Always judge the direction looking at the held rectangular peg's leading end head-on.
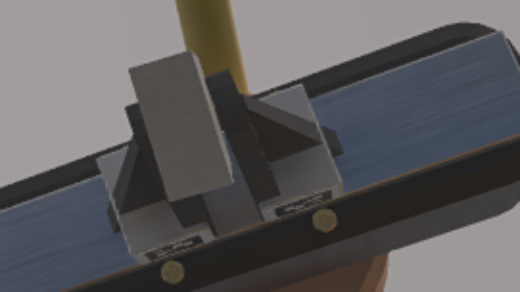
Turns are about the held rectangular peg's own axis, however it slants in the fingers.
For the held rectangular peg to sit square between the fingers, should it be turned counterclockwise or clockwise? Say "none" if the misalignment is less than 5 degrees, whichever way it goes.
none

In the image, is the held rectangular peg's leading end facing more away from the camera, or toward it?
Toward
